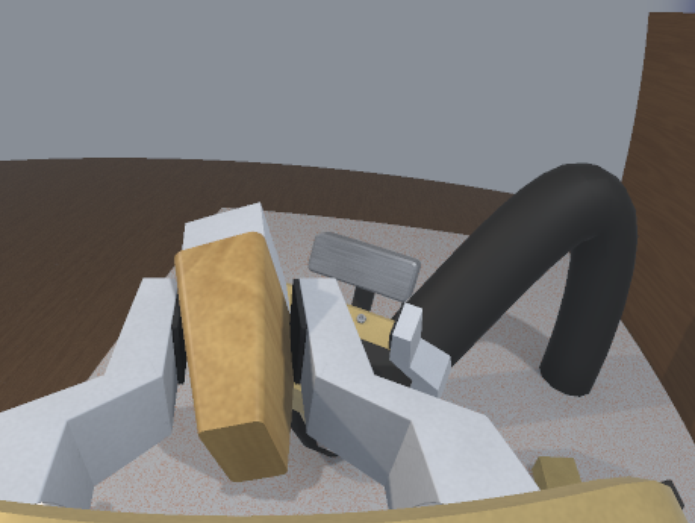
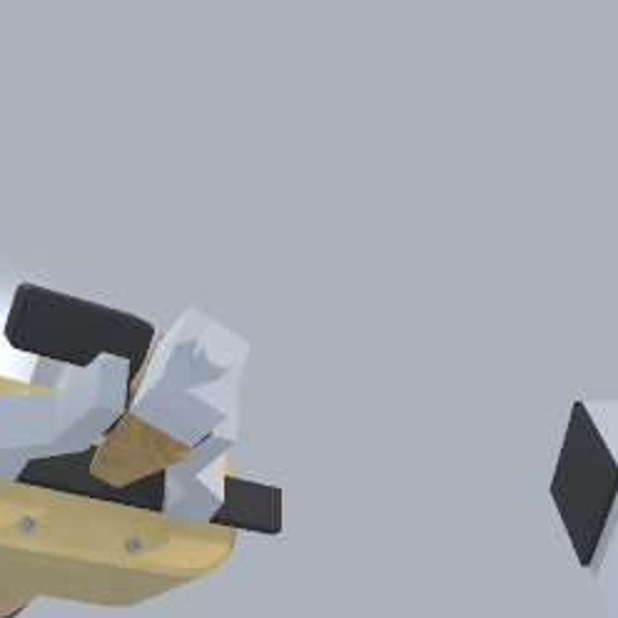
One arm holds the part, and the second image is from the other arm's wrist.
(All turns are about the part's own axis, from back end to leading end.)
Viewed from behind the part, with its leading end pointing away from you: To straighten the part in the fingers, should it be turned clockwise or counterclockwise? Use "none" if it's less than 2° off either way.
clockwise

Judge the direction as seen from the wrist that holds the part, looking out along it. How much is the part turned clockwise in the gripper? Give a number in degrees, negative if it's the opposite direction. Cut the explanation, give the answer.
-17
